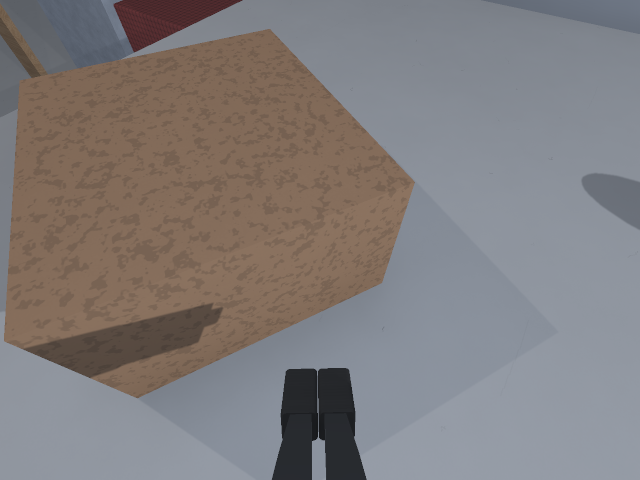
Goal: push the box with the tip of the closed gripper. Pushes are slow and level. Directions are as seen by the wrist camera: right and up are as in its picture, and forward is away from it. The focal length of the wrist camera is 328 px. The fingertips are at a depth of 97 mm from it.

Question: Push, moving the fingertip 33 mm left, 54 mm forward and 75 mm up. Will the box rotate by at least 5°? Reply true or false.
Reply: true

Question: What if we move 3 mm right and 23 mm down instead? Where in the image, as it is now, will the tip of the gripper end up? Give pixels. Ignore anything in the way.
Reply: (328, 460)

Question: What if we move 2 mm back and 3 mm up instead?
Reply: (317, 373)

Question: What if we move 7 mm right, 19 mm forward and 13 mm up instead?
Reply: (336, 322)

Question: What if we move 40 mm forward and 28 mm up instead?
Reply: (318, 273)
